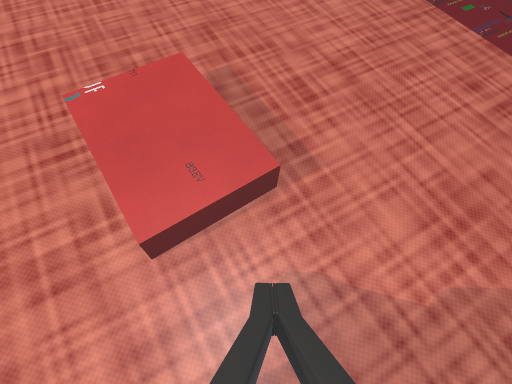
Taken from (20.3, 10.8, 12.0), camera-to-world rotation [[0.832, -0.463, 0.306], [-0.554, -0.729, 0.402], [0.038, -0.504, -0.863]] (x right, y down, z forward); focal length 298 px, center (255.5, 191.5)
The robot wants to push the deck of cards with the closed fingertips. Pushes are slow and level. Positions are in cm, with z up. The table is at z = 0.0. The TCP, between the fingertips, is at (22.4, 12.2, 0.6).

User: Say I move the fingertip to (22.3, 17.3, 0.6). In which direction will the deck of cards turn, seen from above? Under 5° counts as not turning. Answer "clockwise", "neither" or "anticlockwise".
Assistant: neither

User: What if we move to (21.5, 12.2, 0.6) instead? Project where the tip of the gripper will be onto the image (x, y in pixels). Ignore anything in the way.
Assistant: (251, 308)

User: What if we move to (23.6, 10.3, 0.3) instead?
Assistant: (328, 322)
